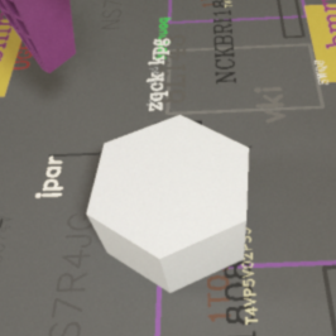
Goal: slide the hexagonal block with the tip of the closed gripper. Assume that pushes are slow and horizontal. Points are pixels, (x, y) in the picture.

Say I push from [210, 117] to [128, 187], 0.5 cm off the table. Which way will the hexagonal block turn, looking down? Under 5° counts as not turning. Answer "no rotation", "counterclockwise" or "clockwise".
counterclockwise
